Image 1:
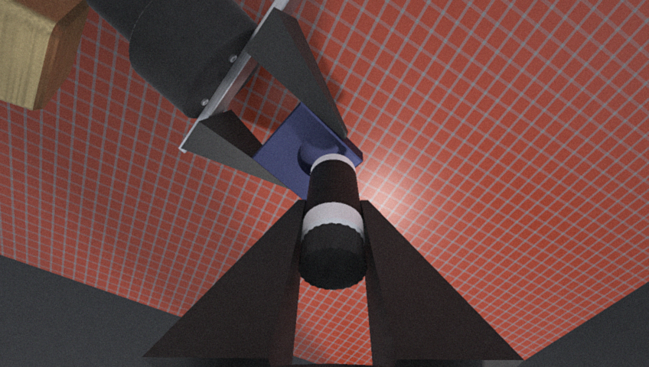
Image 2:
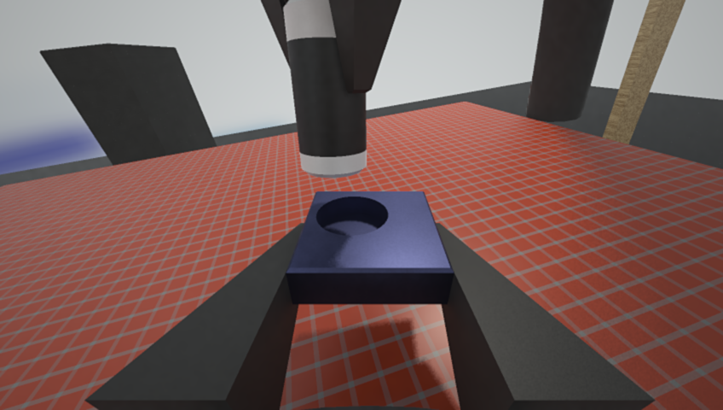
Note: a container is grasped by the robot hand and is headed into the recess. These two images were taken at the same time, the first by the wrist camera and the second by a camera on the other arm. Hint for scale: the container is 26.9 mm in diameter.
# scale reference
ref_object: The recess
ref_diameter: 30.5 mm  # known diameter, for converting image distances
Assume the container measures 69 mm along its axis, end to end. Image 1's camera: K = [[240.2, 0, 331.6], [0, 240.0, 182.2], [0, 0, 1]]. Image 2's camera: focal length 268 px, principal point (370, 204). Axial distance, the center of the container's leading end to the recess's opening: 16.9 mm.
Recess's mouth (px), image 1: (319, 159)
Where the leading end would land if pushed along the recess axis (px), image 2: (337, 204)
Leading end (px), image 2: (334, 169)
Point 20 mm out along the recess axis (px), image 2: (350, 170)
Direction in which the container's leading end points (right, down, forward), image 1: [0.01, -0.57, 0.82]
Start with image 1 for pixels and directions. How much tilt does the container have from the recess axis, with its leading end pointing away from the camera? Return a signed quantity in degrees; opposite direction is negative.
-3
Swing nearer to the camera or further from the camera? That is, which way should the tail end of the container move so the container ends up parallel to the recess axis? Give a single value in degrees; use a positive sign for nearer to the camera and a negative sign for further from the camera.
3
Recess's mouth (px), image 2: (352, 213)
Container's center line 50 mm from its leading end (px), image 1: (332, 232)
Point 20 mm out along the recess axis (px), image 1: (314, 173)
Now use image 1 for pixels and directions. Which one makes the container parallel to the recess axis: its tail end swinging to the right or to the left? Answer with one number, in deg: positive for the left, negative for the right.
6
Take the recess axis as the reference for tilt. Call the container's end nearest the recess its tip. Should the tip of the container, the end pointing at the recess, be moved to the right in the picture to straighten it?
Yes
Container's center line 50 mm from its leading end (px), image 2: (325, 28)
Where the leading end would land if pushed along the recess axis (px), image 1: (335, 160)
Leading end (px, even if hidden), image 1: (333, 171)
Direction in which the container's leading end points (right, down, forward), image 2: [0.01, 0.92, 0.40]
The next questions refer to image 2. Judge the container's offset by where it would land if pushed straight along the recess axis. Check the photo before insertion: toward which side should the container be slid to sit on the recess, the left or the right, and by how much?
The right, 6.4 mm
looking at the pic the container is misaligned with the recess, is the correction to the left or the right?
to the right
